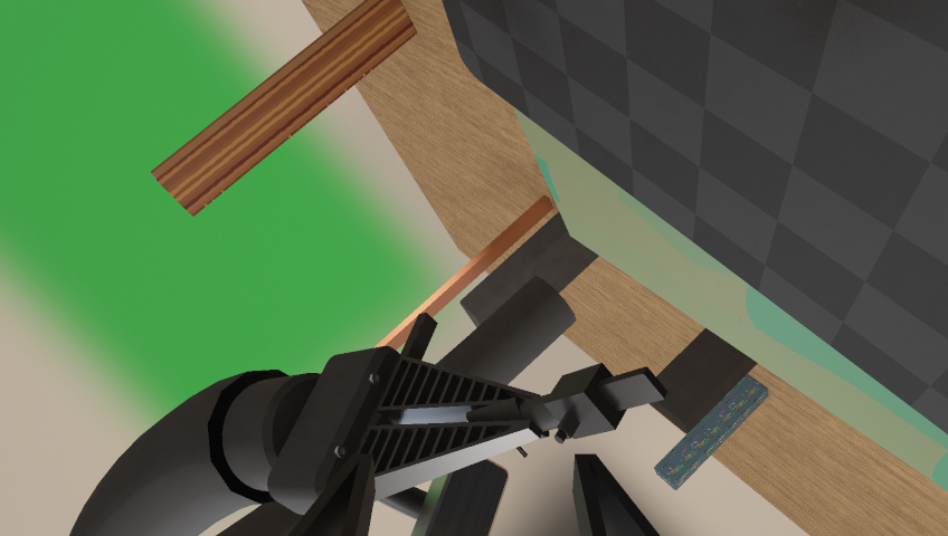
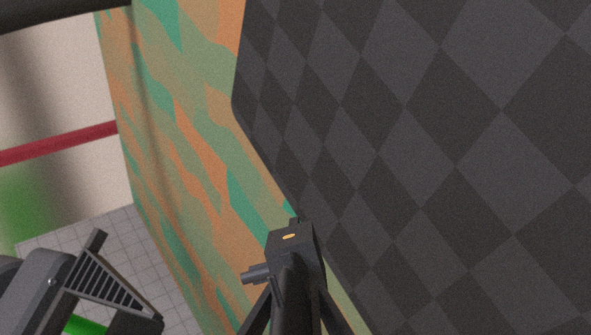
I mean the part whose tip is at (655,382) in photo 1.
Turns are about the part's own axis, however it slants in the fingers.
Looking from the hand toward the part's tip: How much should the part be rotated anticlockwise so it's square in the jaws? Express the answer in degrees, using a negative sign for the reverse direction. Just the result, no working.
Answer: -16
